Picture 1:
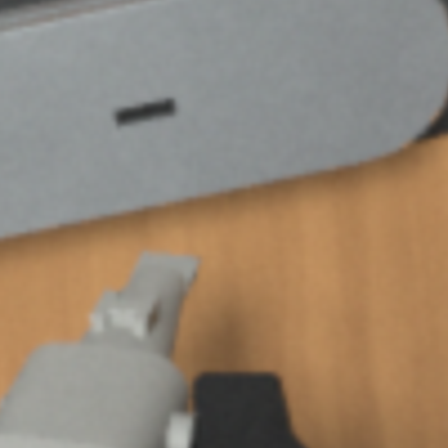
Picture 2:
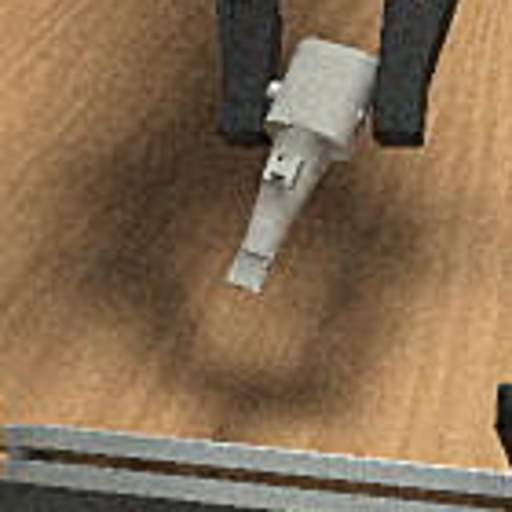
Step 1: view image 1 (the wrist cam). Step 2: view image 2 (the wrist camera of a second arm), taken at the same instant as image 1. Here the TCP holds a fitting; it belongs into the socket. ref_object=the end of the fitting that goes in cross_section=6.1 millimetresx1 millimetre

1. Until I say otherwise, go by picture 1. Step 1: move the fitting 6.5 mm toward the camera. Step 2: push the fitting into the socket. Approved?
Not yet. Swing the fitting's back end 16 degrees right and 3 degrees toward the camera, pivoting on its tip. Turn it 12 degrees counterclockwise, as seen from its back end. Then make that move, and slide it straight in.
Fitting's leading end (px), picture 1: [172, 258]
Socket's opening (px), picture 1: [145, 112]
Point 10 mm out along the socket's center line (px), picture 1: [149, 140]
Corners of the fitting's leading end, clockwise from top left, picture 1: [143, 251], [201, 257], [201, 265], [143, 259]
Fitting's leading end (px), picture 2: [242, 287]
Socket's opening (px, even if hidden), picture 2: [219, 452]
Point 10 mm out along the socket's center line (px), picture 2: [226, 391]
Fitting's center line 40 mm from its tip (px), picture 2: [332, 81]
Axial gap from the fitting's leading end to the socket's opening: 29.0 mm
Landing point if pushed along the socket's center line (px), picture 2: [222, 457]
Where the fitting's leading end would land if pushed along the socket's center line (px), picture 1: [157, 164]
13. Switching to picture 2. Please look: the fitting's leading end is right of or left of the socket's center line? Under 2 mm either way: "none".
none
